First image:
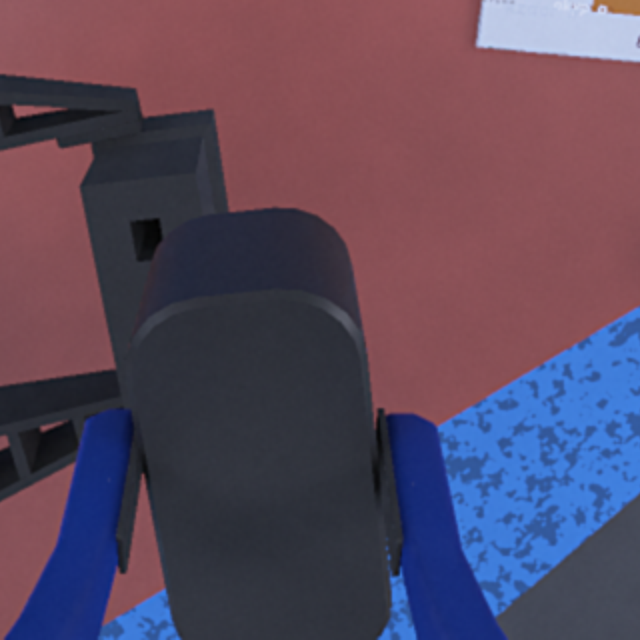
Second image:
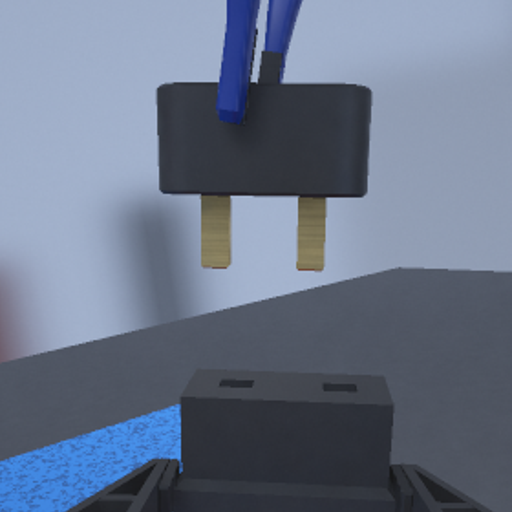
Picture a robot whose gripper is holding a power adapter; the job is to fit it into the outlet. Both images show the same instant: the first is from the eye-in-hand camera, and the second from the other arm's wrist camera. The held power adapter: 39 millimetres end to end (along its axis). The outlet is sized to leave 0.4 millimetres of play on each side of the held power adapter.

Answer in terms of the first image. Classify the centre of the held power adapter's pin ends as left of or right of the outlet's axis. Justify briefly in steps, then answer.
Leading end at (267, 315), outlet at (159, 302)
Gap along the axis ≈ 22.1 mm
Pushed straight in, it lands at (267, 249)
Its miss has a component of 100.8 px right
Scale that way ≈ 6.28 px/mm
Offset = 100.8 / 6.28 = 16.1 mm
Answer: Right
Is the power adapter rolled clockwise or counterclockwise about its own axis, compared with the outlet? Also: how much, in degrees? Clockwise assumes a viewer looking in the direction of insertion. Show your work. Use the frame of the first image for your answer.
Across its leading end, its midline runs from (252, 317) to (281, 314)
Matched to the outlet, that would run from (252, 317) to (281, 314)
So it's rolled about 0°
Answer: 0 degrees
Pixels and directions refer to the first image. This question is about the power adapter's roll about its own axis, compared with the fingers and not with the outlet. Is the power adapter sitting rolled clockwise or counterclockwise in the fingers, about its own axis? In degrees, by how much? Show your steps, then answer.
Across its leading end, its midline runs from (252, 317) to (281, 314)
Square in the fingers, that would run from (252, 315) to (281, 315)
So it's rolled about 8° counterclockwise
Answer: 8 degrees counterclockwise
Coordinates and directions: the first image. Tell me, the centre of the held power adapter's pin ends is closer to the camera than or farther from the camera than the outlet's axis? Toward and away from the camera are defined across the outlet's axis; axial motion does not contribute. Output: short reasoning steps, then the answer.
The first image: leading end at (267, 315), outlet at (159, 302)
The second image: leading end at (263, 268), outlet at (287, 385)
Let g be the gap along the axis, d the offset away from the first image's camera, and s the offset to the right in the first image
s ≈ 16.1 mm
In the first image it looks -1.2 mm out along the axis: 0.47 g + 0.88 d - 0.09 s = -1.2
In the second image it looks 27.0 mm out along the axis: 0.94 g - 0.09 d + 0.32 s = 27.0
Solving: g = 22.1 mm, d = -11.5 mm
Answer: Closer
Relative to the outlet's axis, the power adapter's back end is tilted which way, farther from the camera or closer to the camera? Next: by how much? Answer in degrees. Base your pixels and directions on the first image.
0 degrees
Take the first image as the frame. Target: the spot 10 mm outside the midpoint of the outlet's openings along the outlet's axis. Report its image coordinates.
(152, 332)
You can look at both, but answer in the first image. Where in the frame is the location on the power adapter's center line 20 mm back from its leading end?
(265, 395)
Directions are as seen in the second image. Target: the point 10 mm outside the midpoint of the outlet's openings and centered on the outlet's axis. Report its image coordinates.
(289, 340)
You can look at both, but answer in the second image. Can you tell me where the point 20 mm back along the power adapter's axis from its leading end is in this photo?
(264, 180)
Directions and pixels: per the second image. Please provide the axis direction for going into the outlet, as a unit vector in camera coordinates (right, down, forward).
[-0.02, 0.97, 0.25]
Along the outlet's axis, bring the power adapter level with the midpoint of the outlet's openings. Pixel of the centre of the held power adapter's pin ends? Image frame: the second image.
(261, 359)
